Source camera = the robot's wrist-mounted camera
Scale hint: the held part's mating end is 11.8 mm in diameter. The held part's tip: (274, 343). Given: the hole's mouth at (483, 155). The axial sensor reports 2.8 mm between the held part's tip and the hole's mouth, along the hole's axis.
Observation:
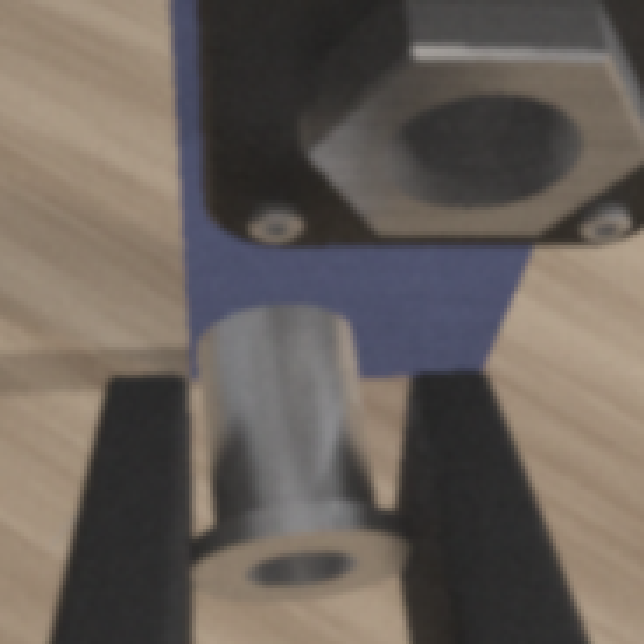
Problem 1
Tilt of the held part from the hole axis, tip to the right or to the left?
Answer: left
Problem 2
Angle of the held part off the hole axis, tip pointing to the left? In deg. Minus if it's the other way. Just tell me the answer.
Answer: 5
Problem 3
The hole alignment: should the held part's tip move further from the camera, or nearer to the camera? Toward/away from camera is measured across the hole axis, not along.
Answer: nearer
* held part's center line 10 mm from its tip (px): (289, 465)
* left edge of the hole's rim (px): (383, 162)
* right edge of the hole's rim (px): (582, 148)
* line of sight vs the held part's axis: 62°
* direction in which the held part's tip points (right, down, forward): [-0.08, -0.89, 0.46]
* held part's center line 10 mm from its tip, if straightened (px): (278, 467)
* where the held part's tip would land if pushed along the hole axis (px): (273, 311)
